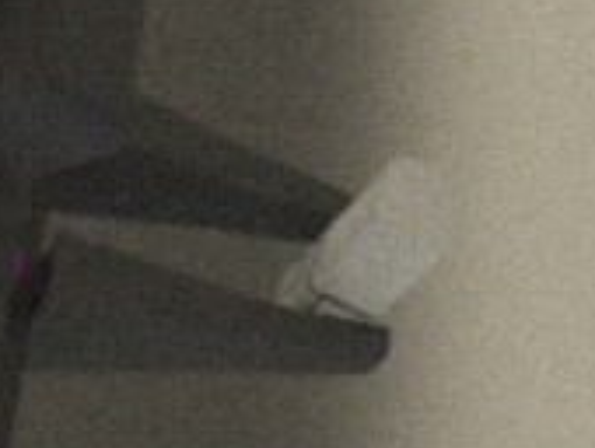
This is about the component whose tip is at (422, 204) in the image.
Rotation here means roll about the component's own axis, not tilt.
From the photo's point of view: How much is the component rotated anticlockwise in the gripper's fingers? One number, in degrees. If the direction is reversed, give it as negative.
-16

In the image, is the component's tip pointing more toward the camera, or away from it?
toward

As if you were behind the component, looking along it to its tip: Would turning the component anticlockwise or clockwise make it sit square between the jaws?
clockwise

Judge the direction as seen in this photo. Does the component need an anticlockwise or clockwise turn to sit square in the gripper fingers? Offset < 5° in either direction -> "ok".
anticlockwise

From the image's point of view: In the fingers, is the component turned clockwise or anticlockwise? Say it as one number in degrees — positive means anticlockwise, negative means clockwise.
-16
